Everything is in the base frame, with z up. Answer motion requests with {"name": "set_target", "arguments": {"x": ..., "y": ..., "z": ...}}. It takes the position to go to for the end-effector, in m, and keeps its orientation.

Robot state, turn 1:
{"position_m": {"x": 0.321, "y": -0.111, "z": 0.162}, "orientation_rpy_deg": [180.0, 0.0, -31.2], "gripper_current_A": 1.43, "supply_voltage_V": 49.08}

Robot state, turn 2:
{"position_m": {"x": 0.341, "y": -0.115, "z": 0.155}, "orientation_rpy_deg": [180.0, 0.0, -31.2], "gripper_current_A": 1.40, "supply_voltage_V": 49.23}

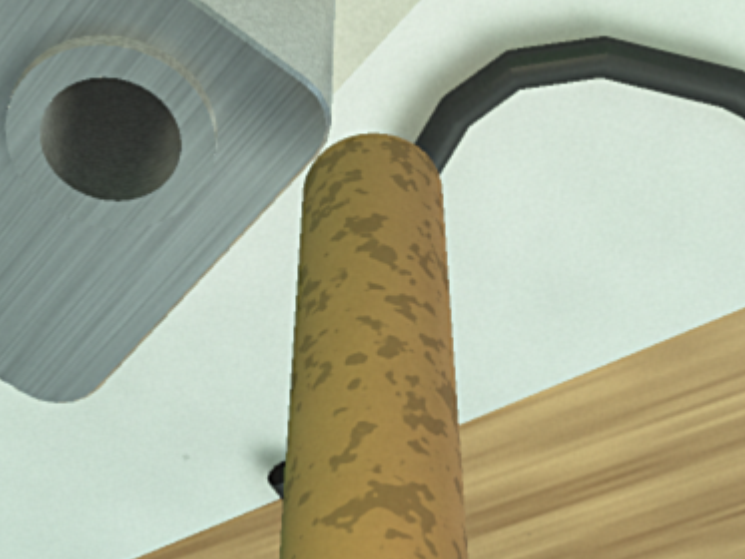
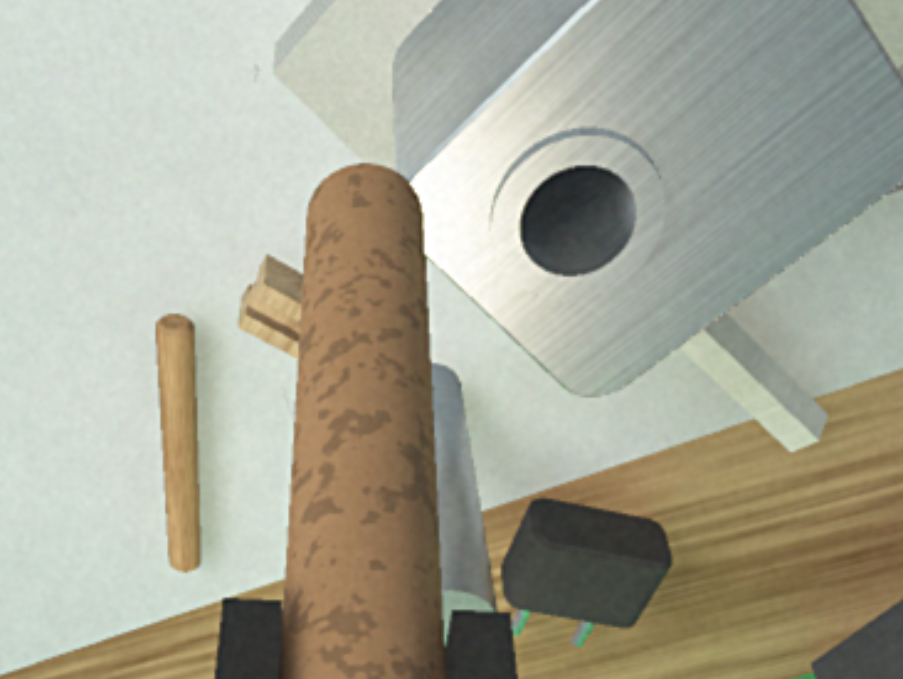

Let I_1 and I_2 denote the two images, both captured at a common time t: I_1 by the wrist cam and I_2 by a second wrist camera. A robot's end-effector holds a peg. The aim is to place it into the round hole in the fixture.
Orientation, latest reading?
[180.0, 0.0, -31.2]
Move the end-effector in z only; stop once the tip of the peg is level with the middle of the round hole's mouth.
{"name": "set_target", "arguments": {"x": 0.341, "y": -0.115, "z": 0.147}}
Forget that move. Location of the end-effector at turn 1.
{"x": 0.321, "y": -0.111, "z": 0.162}
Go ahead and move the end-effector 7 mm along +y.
{"name": "set_target", "arguments": {"x": 0.341, "y": -0.108, "z": 0.155}}
